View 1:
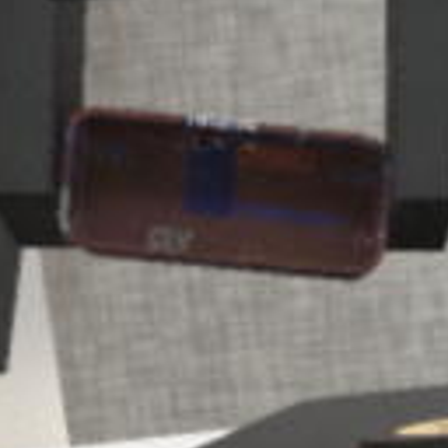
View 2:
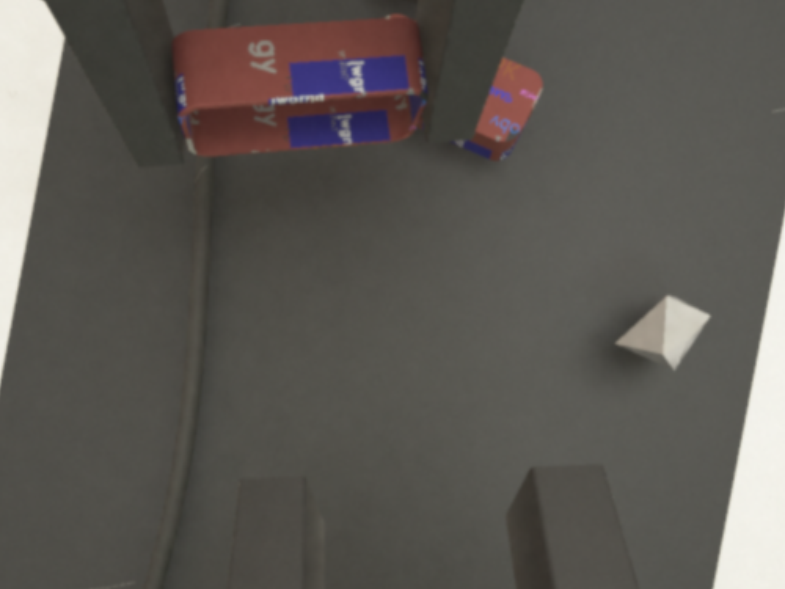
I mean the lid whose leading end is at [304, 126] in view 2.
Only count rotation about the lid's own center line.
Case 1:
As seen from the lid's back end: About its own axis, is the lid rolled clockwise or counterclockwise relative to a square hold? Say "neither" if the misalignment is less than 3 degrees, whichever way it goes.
Counterclockwise
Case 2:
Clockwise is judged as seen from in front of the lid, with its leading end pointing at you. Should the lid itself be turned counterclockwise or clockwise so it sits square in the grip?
Counterclockwise
